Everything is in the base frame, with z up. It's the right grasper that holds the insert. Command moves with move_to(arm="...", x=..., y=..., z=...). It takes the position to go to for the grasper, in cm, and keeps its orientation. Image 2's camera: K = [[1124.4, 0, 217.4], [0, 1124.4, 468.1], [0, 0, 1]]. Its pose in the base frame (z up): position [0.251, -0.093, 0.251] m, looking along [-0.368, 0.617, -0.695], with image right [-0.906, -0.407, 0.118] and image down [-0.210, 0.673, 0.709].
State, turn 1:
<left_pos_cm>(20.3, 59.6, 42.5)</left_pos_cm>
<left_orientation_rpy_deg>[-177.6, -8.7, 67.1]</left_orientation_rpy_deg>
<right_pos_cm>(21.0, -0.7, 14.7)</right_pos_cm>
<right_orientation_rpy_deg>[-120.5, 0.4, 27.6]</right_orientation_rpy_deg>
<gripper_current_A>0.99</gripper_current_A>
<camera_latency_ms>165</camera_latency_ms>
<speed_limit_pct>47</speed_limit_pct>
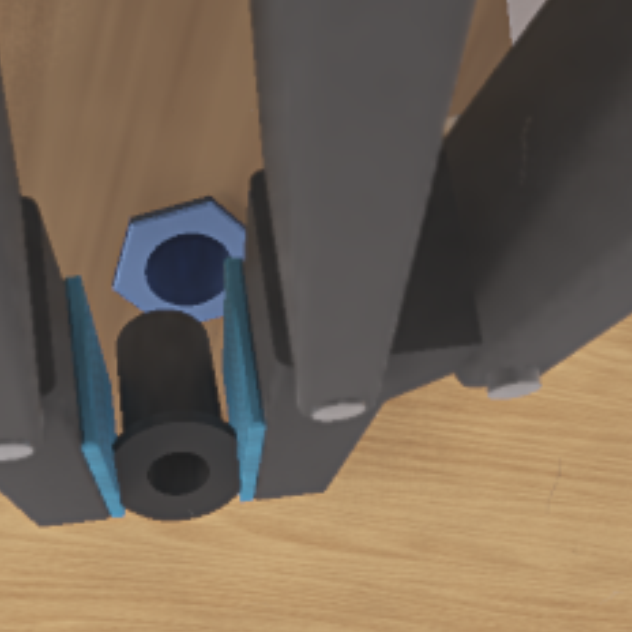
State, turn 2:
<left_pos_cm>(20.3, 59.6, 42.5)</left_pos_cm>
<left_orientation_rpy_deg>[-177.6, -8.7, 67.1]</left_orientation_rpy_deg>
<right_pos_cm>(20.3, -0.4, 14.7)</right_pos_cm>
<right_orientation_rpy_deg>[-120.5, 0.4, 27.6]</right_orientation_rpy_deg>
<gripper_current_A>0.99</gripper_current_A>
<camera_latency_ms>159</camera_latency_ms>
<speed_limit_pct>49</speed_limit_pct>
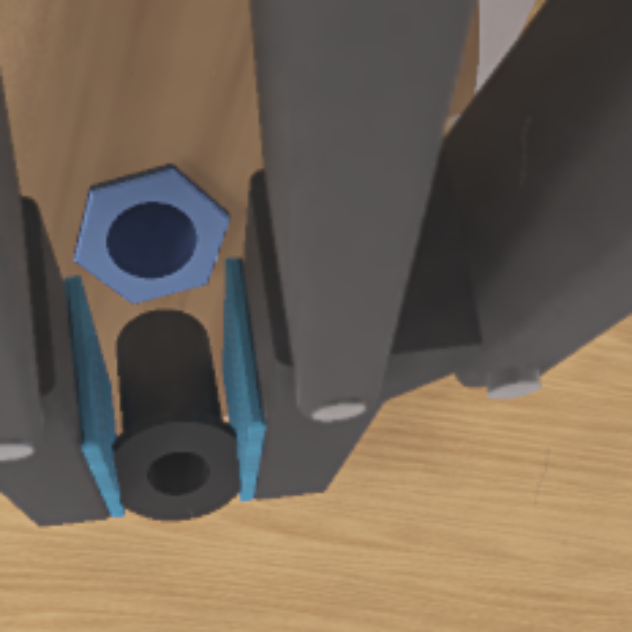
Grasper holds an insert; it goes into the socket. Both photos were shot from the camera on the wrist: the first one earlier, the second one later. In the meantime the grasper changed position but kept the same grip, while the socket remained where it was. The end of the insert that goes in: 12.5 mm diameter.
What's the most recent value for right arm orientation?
[-120.5, 0.4, 27.6]
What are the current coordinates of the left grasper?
(20.3, 59.6, 42.5)
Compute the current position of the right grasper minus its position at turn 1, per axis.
(-0.7, 0.3, 0.0)
